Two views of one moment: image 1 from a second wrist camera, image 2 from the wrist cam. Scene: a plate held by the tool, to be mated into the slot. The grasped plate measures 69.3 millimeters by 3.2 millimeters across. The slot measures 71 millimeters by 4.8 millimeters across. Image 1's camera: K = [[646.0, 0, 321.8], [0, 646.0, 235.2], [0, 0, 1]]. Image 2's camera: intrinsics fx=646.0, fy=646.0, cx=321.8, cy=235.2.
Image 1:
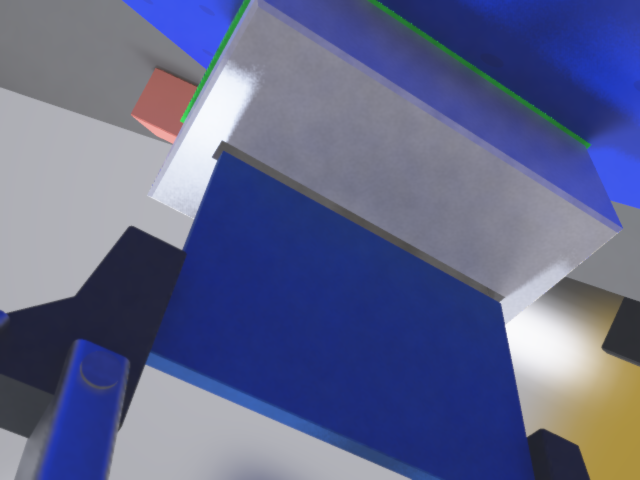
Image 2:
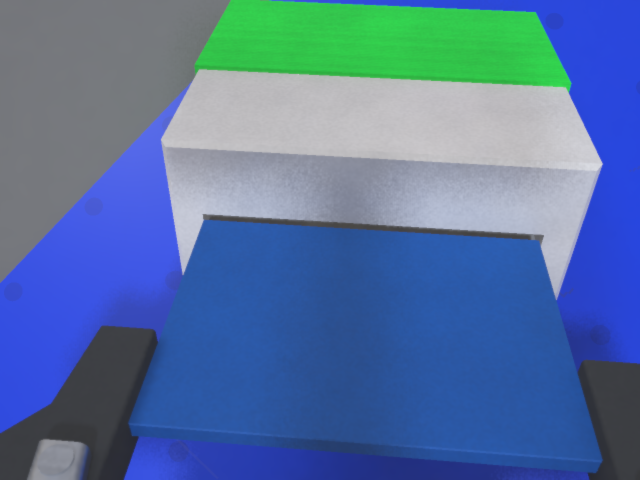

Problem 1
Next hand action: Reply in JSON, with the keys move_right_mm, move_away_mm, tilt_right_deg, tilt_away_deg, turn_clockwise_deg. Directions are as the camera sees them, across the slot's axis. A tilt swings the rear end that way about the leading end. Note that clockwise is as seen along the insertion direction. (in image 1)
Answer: {"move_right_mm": -0.1, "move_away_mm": -0.4, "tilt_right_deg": 0, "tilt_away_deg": 0, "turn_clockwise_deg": 0}
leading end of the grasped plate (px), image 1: [367, 236]
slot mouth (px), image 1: [367, 231]
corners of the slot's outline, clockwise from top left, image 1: [221, 139], [505, 297], [490, 309], [211, 157]
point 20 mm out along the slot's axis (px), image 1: [364, 298]
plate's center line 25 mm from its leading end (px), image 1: [364, 323]
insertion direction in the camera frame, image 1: [0.08, -0.62, 0.78]
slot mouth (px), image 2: [370, 233]
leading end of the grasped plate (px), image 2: [368, 235]
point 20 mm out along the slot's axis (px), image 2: [367, 299]
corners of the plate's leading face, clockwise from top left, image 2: [203, 219], [538, 239], [535, 251], [205, 230]
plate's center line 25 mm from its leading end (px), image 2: [365, 322]
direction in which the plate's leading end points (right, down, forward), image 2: [0.08, -0.62, 0.78]
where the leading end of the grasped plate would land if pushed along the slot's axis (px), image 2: [368, 232]
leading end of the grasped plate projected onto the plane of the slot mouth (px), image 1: [368, 233]
